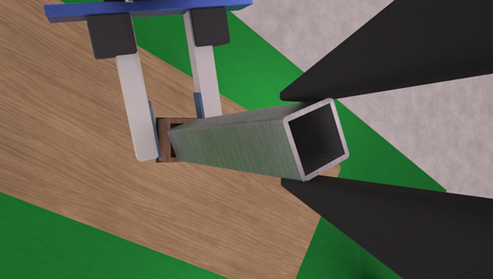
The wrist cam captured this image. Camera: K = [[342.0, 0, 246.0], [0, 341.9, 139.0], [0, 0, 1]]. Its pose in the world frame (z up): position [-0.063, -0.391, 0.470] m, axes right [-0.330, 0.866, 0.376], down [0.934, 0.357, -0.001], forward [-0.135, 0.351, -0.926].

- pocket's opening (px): x=187, y=140
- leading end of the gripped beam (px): x=187, y=140
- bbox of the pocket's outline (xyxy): [170, 123, 203, 157]
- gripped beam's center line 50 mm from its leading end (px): x=221, y=139
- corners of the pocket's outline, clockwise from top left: x=170, y=123, x=203, y=123, x=203, y=156, x=170, y=157
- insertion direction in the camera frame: [-0.43, -0.01, 0.90]
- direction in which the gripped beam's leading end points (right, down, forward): [-0.48, 0.01, 0.88]
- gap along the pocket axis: 0.8 mm
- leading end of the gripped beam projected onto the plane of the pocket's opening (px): x=187, y=140
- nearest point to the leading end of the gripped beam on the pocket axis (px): x=187, y=140
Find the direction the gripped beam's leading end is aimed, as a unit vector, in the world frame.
[0.04, -0.10, -0.99]
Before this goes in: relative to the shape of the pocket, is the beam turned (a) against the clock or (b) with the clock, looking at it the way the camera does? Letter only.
a
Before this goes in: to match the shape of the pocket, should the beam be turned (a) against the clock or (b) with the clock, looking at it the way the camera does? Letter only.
b
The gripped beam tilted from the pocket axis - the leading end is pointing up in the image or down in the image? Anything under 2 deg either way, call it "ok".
ok
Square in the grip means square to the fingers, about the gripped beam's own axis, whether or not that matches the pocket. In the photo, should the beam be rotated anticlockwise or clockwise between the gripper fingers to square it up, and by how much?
It should be rotated 21° clockwise between the fingers.
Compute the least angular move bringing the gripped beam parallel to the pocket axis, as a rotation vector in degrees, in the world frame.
[3, 2, 0]
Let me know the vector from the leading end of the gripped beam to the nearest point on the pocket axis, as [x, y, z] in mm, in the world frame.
[0.0, 0.1, 0.0]
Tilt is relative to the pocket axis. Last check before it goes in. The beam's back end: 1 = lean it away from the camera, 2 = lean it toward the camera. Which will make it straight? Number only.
2
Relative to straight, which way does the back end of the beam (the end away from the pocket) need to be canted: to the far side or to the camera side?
Camera side
